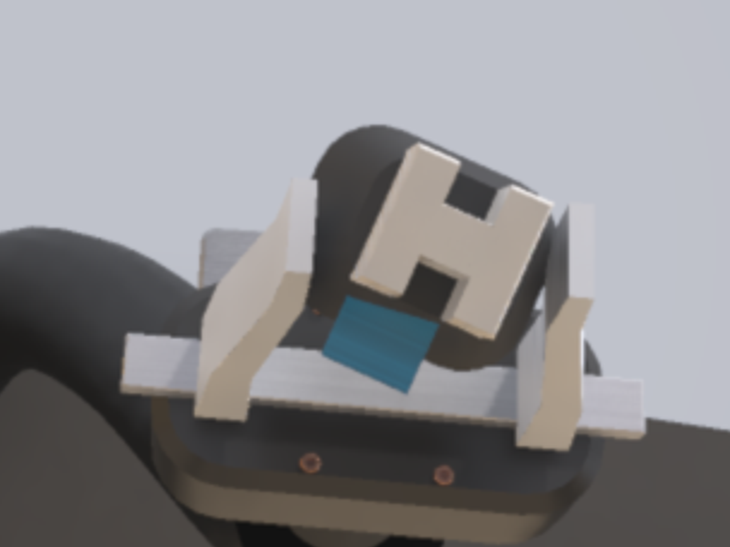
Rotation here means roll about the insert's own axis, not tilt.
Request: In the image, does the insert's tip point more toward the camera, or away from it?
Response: Toward
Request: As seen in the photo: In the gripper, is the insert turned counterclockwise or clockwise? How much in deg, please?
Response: Clockwise, 19.1°
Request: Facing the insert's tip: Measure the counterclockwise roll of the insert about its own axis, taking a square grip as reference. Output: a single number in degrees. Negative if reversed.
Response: -19.1
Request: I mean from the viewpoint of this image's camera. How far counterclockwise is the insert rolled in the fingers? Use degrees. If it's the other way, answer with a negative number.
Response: -19.1
